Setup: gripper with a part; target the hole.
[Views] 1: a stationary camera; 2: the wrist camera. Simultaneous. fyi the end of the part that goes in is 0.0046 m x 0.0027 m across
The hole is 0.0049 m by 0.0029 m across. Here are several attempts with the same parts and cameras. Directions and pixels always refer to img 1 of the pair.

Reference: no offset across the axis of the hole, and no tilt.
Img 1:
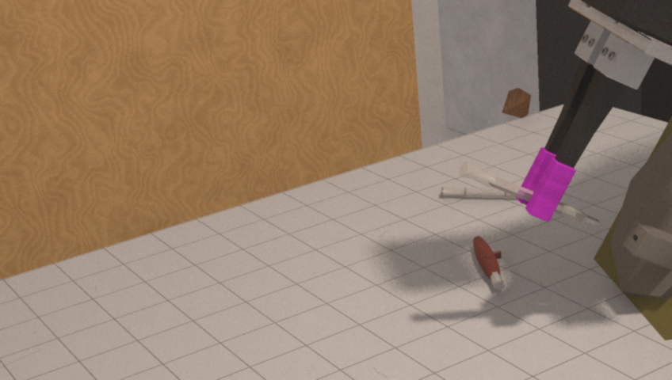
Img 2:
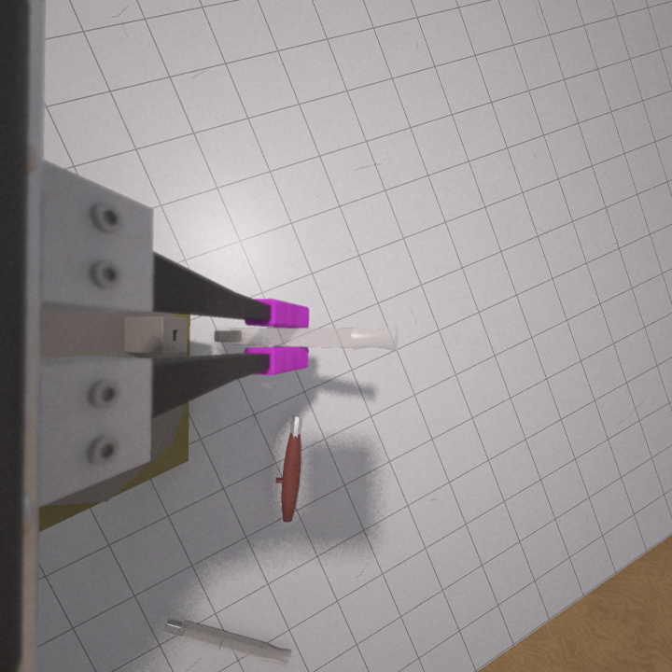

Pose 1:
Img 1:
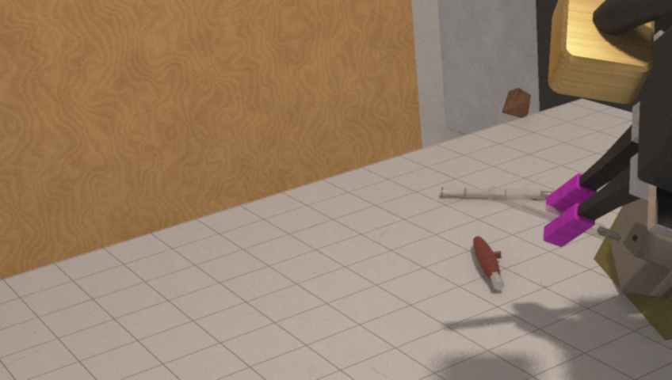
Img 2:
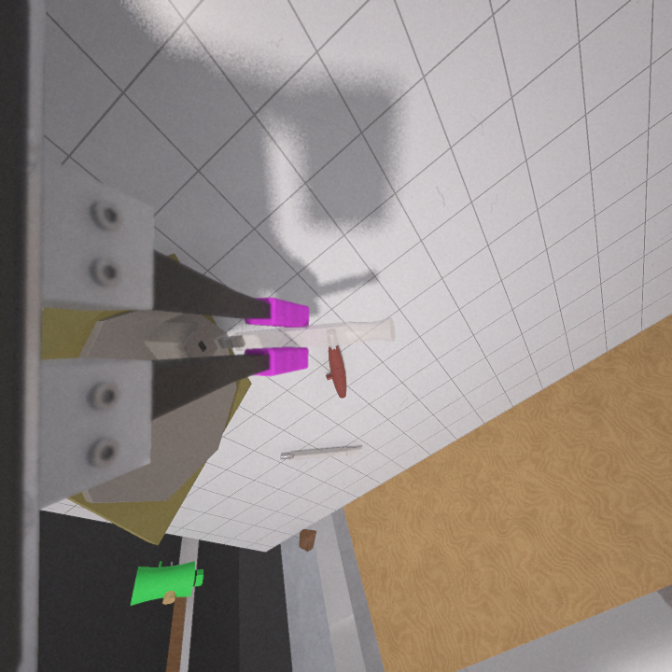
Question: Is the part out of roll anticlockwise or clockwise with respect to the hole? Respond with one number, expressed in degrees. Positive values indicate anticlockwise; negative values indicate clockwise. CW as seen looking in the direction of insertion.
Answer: -14.4
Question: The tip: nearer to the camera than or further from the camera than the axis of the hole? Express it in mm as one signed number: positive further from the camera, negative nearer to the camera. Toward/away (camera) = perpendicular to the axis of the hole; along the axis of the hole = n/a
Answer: 0.6
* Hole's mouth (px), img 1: [634, 237]
